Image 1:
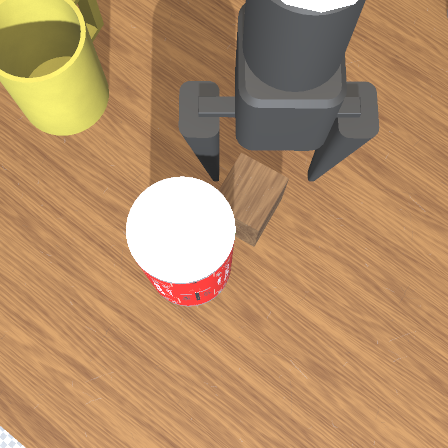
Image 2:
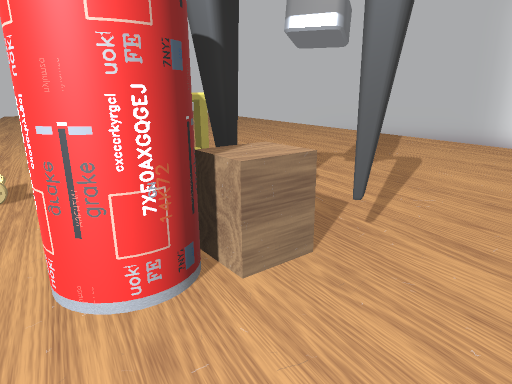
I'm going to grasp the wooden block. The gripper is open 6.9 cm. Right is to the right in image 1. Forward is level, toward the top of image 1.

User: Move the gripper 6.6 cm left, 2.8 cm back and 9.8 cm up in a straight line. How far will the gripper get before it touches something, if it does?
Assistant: All the way
